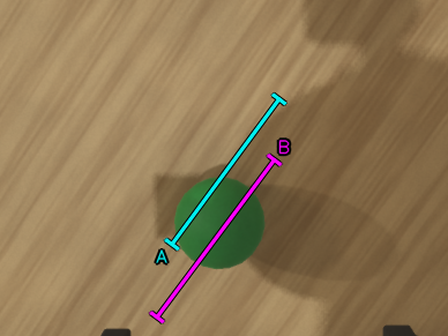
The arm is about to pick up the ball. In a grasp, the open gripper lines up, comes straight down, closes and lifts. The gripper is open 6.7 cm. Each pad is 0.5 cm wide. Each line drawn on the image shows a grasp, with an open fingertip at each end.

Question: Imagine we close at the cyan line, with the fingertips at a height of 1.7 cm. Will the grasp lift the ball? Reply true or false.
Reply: false
